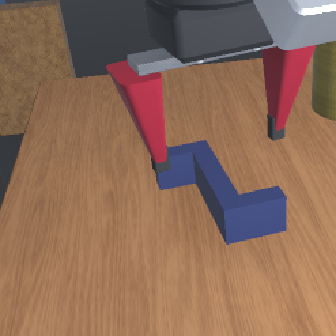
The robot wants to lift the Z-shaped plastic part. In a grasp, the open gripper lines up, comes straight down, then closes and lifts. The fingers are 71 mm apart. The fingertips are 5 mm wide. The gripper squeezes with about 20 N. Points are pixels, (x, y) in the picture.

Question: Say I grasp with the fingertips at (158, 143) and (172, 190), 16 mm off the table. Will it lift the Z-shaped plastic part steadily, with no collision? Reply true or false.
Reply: true
